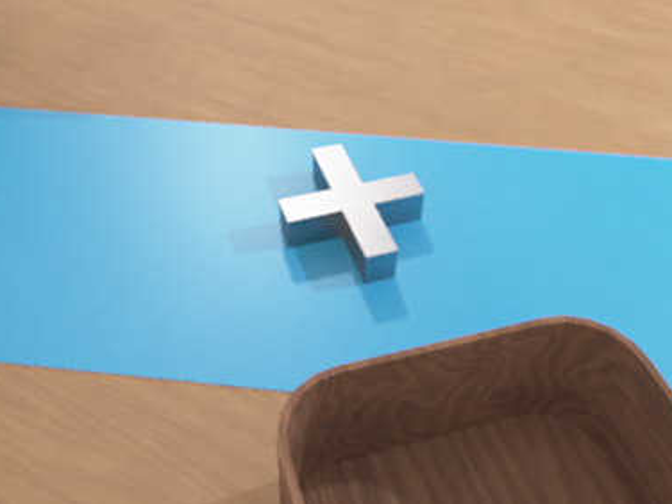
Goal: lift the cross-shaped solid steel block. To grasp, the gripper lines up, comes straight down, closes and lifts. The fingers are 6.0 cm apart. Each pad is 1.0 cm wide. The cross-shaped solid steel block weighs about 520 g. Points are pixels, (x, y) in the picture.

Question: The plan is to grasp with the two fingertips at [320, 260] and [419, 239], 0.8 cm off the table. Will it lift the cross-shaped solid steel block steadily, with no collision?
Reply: Yes.
